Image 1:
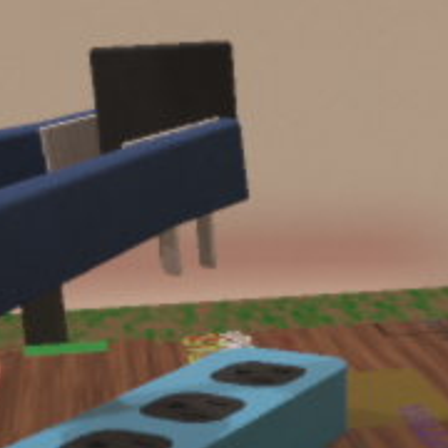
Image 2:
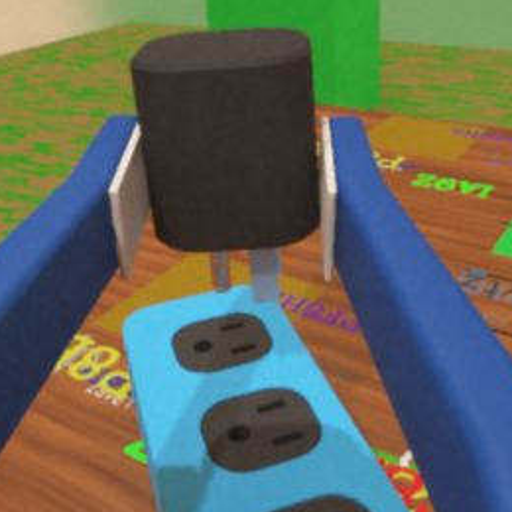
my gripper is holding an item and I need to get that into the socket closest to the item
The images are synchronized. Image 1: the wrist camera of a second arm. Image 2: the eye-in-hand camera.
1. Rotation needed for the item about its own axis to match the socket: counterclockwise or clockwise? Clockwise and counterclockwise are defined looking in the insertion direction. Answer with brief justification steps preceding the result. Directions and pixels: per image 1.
Across its tip, its midline runs from (160, 273) to (199, 265)
Matched to the socket, that would run from (167, 273) to (193, 264)
So it's rolled about 20° clockwise
So: counterclockwise
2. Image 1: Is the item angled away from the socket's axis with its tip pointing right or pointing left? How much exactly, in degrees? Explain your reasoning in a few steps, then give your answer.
Tip at (180, 269)
50 mm back along its center line: (163, 84)
If it were straight, that would be at (168, 84)
The difference has a component of 4.7 px left
At about 3.66 px/mm, that's 4.7 / 3.66 = 1.3 mm
Its top leans asin(1.3 / 50) = 1° that way, so its tip points right
So: right, 1 degree
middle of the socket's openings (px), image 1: (193, 407)
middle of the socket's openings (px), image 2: (260, 426)
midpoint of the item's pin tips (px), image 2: (246, 287)
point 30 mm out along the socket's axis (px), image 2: (253, 329)
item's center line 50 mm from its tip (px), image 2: (226, 90)
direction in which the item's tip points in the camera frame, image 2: [0.07, 0.94, 0.35]
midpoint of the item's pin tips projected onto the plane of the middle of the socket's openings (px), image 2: (257, 428)
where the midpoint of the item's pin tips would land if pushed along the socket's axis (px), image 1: (190, 406)
